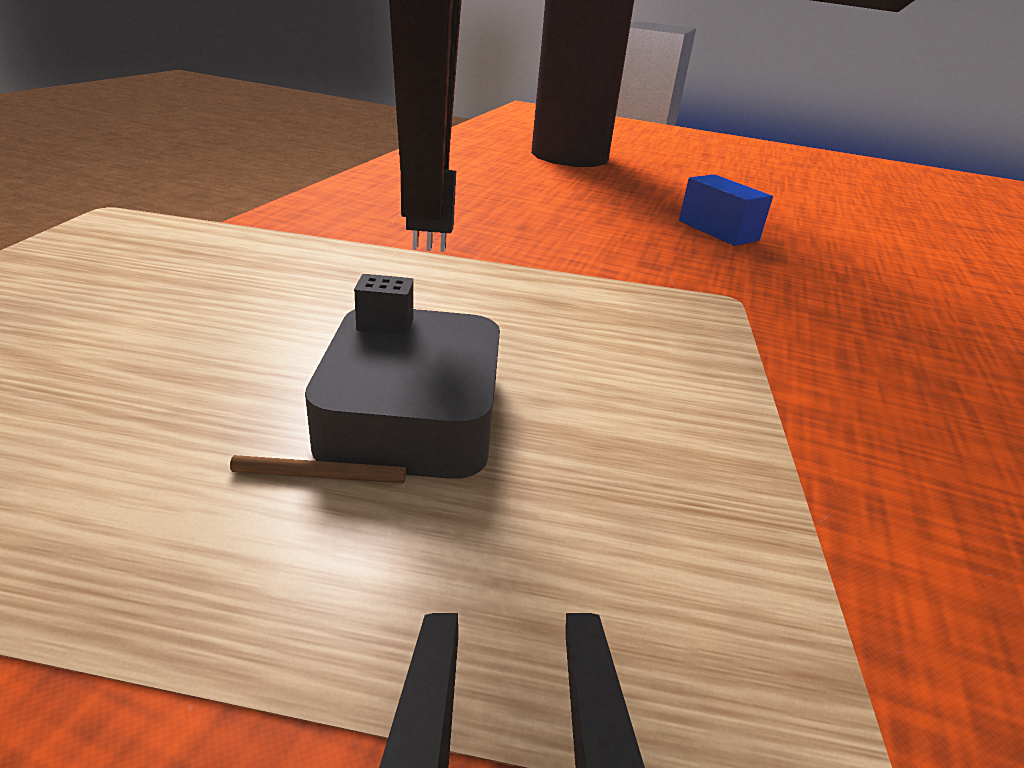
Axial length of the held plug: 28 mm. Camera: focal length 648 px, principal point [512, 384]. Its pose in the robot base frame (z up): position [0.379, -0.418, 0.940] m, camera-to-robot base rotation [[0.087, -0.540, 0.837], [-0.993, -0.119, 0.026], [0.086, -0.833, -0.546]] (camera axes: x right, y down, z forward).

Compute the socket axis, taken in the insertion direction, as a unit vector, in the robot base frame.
[0.00, 0.00, -1.00]

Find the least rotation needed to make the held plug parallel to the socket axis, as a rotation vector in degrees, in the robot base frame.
[1, -11, 0]

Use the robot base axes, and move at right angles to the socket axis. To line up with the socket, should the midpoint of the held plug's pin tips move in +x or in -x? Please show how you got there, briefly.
Move right ≈ -16.5 mm, along [0.22, -0.98, 0.00]
Move away from the camera ≈ -4.5 mm, along [0.98, 0.22, 0.00]
x: -16.5 × 0.22 + -4.5 × 0.98 = -8.0 mm
=> -x

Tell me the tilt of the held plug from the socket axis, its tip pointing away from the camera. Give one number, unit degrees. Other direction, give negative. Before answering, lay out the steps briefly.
Tip at [429, 249]
10 mm back along its center line: [430, 221]
If it were straight, that would be at [429, 223]
The difference has a component of 1.9 px away from the camera
At about 0.96 px/mm, that's 1.9 / 0.96 = 2.0 mm
Its rear end leans asin(2.0 / 10) = 12° that way, so its tip points toward the camera
=> -12

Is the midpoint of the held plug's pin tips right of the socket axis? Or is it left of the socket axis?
Right

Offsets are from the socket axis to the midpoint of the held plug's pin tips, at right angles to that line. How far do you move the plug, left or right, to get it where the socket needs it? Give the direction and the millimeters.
16.5 mm left

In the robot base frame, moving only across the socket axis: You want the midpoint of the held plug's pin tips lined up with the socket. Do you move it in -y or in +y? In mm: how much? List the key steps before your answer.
Move right ≈ -16.5 mm, along [0.22, -0.98, 0.00]
Move away from the camera ≈ -4.5 mm, along [0.98, 0.22, 0.00]
y: -16.5 × -0.98 + -4.5 × 0.22 = 15.2 mm
=> +y, 15.2 mm

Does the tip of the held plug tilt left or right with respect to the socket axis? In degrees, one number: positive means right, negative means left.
-2

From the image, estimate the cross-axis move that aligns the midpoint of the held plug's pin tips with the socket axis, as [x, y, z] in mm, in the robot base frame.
[-8.0, 15.1, 0.0]

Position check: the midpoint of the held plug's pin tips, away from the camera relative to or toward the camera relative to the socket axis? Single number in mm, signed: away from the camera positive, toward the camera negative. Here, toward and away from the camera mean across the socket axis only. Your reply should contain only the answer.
4.5

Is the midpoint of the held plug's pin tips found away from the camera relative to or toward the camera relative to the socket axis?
Away

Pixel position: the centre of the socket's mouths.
[384, 283]

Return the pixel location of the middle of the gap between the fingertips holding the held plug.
[425, 207]

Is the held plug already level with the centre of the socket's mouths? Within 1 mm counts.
No

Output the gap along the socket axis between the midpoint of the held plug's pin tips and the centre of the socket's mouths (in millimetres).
12.2 mm

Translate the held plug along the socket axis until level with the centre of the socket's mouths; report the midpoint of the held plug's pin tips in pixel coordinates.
[428, 279]
